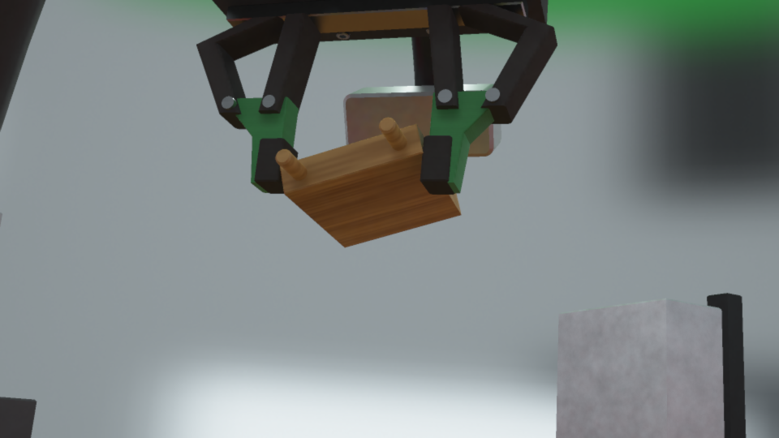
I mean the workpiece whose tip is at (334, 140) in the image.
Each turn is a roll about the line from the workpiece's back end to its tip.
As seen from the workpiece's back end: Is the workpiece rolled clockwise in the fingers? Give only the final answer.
yes
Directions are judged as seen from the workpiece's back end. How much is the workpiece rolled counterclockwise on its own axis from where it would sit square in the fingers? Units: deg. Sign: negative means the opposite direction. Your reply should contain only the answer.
-17
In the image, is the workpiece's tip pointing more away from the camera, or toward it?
toward
